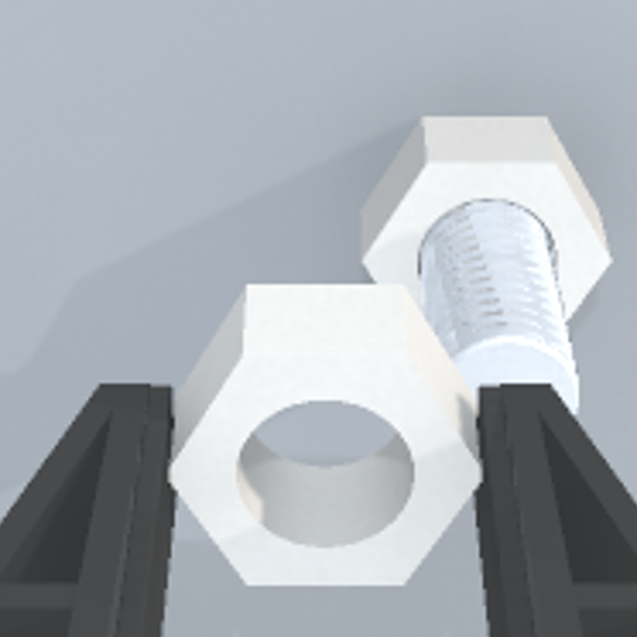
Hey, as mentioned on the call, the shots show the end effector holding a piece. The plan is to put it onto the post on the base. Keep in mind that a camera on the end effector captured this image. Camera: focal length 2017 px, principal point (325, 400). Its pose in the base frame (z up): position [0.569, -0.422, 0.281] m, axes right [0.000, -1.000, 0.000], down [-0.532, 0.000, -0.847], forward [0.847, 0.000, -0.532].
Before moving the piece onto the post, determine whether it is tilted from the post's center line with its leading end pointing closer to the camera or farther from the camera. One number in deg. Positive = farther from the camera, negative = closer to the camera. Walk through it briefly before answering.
If it were straight, the piece would be seen about 32° from end-on
It's seen about 32° from end-on
Its back end leans 32 - 32 = 0°
Answer: 0
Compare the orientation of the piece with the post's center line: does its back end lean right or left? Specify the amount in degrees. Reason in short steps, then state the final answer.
Leading end at (325, 397)
10 mm back along its center line: (325, 474)
If it were straight, that would be at (325, 474)
The difference has a component of 0.0 px right
At about 14.41 px/mm, that's 0.0 / 14.41 = 0.0 mm
Its back end leans asin(0.0 / 10) = 0° that way
Answer: 0°
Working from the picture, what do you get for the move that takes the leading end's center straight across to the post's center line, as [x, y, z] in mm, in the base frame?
[0.0, -14.4, -6.2]
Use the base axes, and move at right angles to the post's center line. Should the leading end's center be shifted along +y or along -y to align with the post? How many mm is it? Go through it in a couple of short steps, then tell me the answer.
Move right ≈ 13.8 mm, along [0.00, -1.00, 0.09]
Move farther from the camera ≈ 7.5 mm, along [0.00, -0.09, -1.00]
y: 13.8 × -1.0 + 7.5 × -0.09 = -14.5 mm
Answer: -y, 14.5 mm
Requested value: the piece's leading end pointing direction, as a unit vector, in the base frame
[1.00, 0.00, 0.00]
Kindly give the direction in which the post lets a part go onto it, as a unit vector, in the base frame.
[1.00, 0.00, 0.00]
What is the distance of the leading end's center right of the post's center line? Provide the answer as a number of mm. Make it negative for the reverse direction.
-13.8
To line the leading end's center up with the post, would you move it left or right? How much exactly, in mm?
right, 13.8 mm
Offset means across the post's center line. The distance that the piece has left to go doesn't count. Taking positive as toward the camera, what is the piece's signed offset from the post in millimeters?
+7.5 mm
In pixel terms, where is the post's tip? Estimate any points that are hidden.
(506, 402)
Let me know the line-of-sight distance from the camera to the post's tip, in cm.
16.0 cm
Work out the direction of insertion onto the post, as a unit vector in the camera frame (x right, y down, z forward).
[0.00, -0.53, 0.85]
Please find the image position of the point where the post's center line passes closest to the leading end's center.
(516, 467)
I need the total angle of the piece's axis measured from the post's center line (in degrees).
0°
